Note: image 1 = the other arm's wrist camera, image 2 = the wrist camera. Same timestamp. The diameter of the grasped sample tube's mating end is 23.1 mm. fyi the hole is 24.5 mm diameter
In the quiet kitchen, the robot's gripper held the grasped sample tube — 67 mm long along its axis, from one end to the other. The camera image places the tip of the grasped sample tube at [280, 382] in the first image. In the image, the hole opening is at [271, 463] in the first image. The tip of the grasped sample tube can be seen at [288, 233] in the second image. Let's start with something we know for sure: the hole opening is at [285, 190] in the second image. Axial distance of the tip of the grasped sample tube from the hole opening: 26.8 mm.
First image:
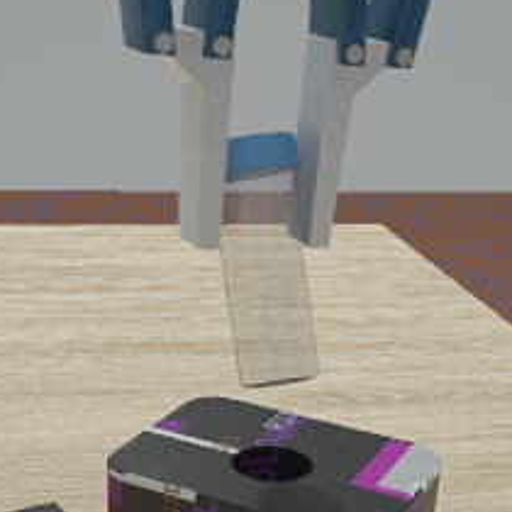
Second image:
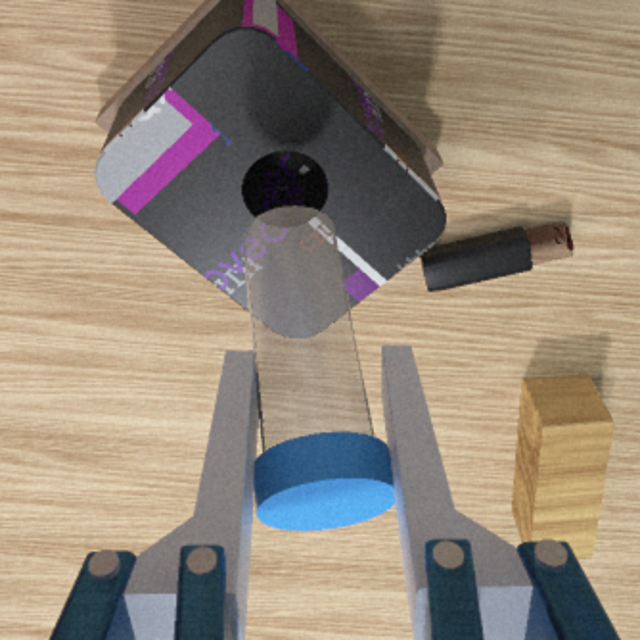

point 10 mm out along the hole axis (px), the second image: [286, 207]
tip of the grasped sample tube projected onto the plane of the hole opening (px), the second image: [285, 183]
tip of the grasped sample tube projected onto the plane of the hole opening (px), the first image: [274, 466]
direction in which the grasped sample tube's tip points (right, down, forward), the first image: [0.15, 0.98, 0.11]
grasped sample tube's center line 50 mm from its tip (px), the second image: [315, 422]
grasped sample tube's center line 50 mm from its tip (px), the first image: [254, 205]
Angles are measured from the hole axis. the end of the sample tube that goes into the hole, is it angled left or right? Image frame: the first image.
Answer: right
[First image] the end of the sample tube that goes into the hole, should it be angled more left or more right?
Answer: left
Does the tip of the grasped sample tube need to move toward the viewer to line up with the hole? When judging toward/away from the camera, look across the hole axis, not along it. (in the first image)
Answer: no
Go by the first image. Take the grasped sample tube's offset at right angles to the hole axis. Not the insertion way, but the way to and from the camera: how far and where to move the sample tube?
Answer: 2.1 mm farther from the camera
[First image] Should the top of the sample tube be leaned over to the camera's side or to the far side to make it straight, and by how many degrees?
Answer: To the camera's side, 17.1 degrees.
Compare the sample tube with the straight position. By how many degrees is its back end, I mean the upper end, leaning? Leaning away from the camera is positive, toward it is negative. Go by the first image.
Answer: +17.1°
